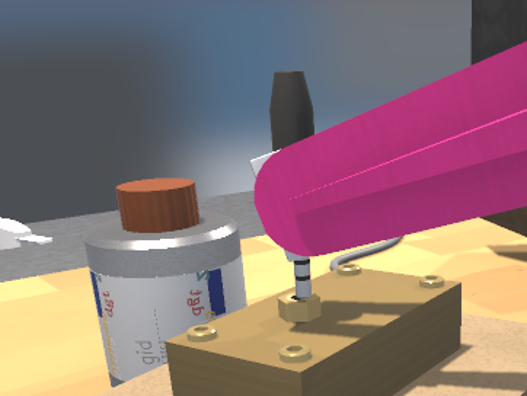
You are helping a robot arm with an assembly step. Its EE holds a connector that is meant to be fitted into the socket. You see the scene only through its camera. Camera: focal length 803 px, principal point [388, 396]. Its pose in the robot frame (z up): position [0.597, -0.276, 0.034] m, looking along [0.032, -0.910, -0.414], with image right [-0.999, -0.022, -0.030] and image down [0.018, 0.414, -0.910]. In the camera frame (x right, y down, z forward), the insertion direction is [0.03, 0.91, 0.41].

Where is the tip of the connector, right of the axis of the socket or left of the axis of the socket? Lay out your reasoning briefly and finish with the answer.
Tip at [304, 297], socket at [298, 297]
Gap along the axis ≈ 0.8 mm
Pushed straight in, it lands at [304, 300]
Its miss has a component of 5.3 px right
Scale that way ≈ 4.53 px/mm
Offset = 5.3 / 4.53 = 1.2 mm
=> right
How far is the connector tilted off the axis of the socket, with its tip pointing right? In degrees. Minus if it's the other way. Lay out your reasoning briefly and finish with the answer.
Tip at [304, 297]
30 mm back along its center line: [294, 156]
If it were straight, that would be at [293, 156]
The difference has a component of 1.2 px right
At about 4.91 px/mm, that's 1.2 / 4.91 = 0.2 mm
Its top leans asin(0.2 / 30) = 0° that way
=> 0
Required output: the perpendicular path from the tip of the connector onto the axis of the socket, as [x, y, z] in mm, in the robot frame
[1.6, -2.5, 0.0]
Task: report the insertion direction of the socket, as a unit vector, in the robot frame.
[0.00, 0.00, -1.00]
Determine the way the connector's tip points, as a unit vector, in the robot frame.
[0.01, 0.00, -1.00]
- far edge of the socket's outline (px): [298, 294]
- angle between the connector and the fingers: 71 degrees
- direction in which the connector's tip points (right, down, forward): [0.02, 0.91, 0.41]
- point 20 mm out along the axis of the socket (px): [291, 207]
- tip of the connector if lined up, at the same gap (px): [298, 293]
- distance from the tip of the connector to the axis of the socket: 3.0 mm
